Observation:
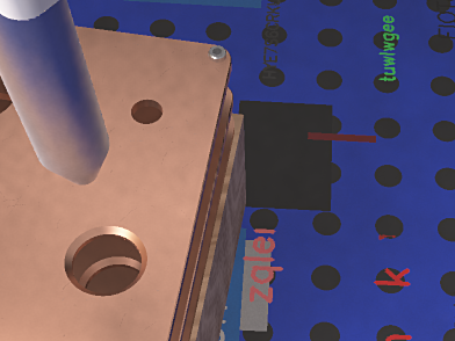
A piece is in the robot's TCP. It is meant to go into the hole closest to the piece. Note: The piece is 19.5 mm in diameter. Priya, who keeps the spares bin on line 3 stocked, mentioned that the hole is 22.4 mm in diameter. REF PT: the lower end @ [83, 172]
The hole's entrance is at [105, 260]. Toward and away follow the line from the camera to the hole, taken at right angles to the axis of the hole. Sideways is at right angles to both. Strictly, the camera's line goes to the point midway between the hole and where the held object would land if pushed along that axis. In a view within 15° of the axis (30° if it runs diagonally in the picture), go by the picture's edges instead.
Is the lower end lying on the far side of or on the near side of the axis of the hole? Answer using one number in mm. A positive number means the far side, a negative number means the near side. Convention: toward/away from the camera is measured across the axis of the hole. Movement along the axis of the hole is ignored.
5

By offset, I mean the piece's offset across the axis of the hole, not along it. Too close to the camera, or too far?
Too far.

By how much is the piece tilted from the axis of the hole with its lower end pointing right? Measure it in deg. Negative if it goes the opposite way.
2

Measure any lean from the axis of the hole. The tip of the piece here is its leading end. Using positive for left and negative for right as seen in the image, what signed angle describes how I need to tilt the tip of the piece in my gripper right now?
2°

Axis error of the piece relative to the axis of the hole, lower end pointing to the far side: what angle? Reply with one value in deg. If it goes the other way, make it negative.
1

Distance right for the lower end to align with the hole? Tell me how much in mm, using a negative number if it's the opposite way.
-2

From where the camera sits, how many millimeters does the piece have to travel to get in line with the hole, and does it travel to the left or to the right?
2 mm, to the left

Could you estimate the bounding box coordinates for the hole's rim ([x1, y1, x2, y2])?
[70, 231, 140, 290]

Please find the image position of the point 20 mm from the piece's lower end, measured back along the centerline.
[64, 123]

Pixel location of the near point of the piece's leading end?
[87, 184]

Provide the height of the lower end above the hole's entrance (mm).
36

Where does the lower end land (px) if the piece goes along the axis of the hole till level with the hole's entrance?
[107, 246]

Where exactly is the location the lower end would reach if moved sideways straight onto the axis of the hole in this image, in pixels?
[81, 188]

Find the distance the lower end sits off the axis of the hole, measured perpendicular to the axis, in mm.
5
